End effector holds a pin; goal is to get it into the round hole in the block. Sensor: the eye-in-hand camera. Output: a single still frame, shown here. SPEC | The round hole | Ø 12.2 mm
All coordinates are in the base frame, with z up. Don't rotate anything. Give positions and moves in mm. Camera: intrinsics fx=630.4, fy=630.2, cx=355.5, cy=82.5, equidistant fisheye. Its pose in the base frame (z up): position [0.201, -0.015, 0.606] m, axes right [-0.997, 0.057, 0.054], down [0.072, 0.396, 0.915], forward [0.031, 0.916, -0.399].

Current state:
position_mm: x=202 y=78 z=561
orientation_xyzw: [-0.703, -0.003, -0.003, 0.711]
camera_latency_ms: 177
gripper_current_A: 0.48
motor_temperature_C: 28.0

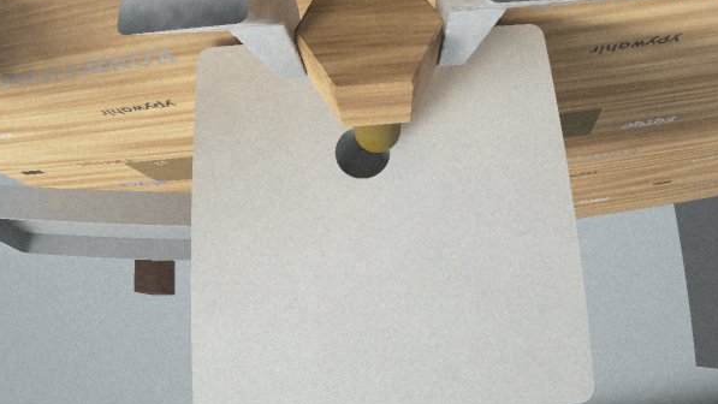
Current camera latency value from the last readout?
177 ms

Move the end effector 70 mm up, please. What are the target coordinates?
x=202 y=78 z=631

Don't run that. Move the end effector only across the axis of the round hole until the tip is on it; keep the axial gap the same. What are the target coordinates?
x=206 y=78 z=565
